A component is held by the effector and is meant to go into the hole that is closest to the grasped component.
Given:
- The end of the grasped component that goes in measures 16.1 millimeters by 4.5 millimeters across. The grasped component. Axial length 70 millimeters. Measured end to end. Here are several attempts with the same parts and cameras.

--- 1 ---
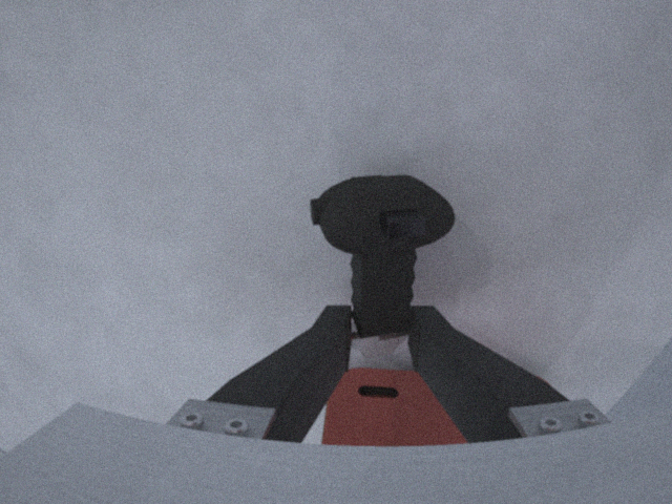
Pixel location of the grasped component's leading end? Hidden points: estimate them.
(378, 353)

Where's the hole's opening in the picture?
(378, 391)

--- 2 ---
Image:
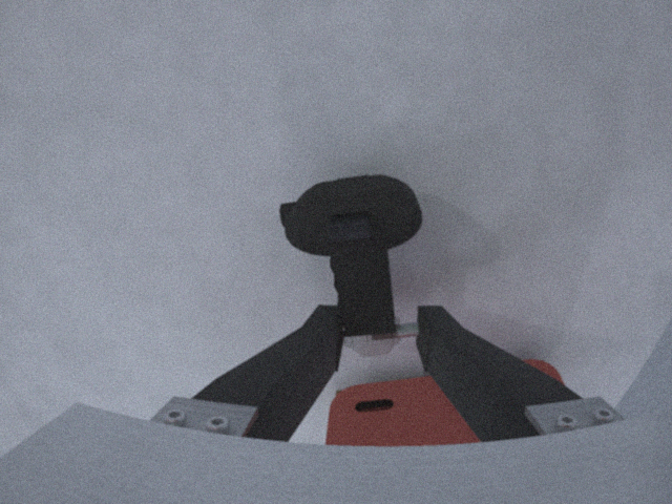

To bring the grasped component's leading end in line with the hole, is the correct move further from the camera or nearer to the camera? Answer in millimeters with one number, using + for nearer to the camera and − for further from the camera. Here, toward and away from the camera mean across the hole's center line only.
-1

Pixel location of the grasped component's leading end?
(374, 353)

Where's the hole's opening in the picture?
(374, 405)

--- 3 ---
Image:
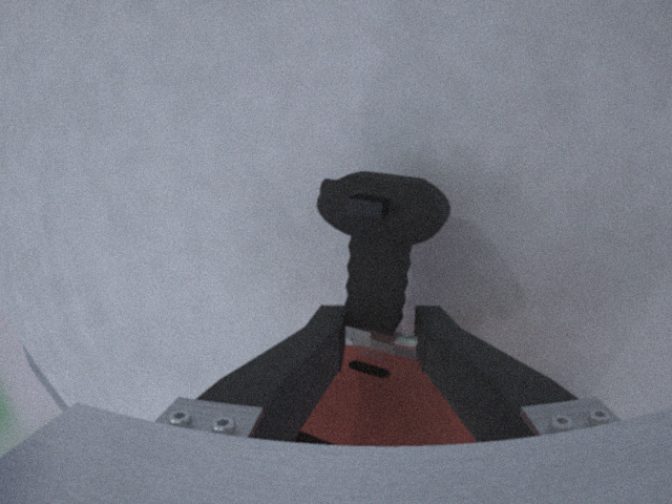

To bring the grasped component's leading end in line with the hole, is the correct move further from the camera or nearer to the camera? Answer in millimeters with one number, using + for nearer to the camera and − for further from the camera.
0

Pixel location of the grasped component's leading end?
(370, 354)

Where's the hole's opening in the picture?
(368, 369)

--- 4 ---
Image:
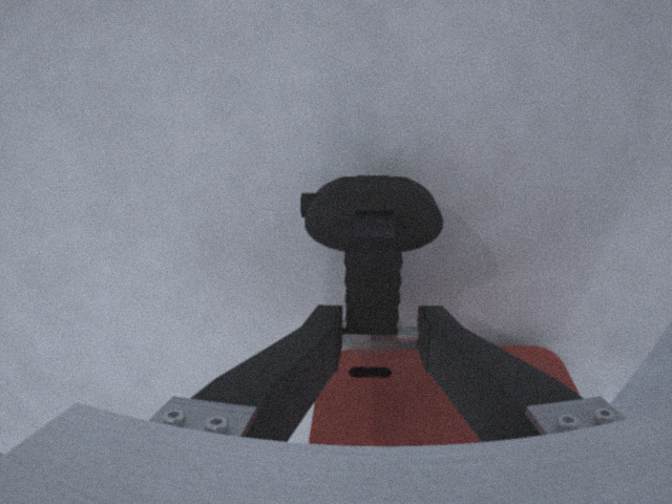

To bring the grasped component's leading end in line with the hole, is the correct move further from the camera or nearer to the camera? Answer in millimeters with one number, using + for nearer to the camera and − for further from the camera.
0

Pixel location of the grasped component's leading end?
(370, 353)

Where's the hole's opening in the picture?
(370, 372)

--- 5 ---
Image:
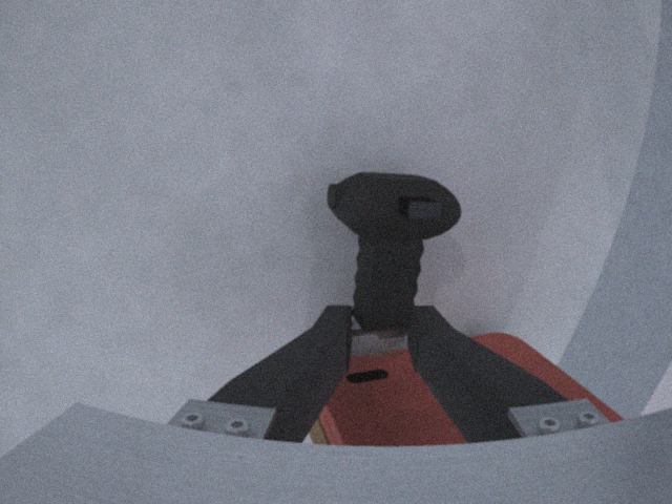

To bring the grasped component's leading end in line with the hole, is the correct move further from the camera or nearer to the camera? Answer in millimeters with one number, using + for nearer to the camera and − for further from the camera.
2

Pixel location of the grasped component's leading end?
(376, 355)

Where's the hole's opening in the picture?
(367, 376)

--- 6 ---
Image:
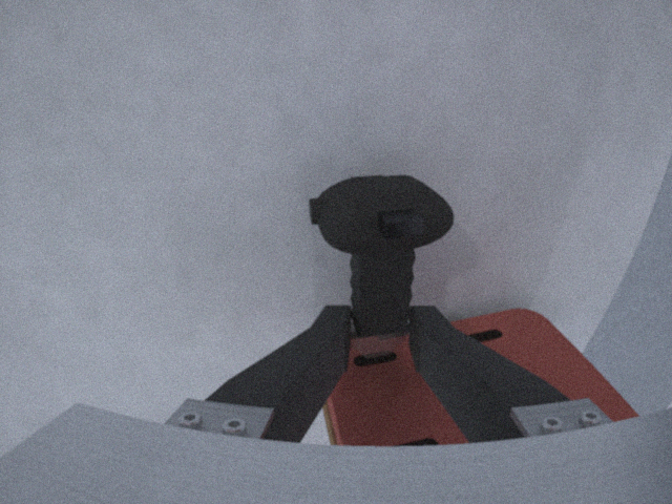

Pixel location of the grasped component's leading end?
(377, 353)

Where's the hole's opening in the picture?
(375, 358)

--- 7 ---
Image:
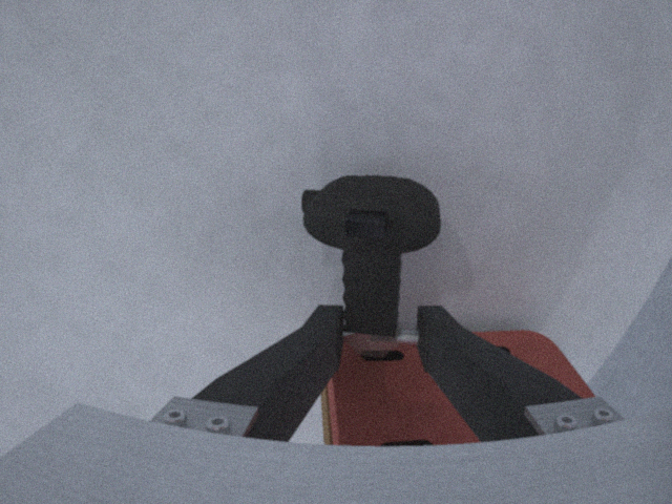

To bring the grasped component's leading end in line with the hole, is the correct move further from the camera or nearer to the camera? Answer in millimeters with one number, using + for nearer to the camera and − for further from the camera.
-1

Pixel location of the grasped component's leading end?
(371, 353)

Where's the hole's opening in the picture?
(382, 355)

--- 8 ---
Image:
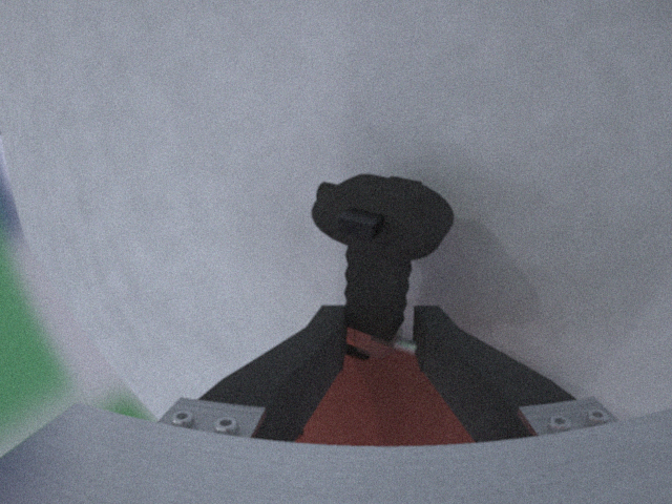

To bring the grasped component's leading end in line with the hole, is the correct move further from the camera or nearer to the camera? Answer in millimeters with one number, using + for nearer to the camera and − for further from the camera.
-5

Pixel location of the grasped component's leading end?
(371, 353)

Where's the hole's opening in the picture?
(350, 350)
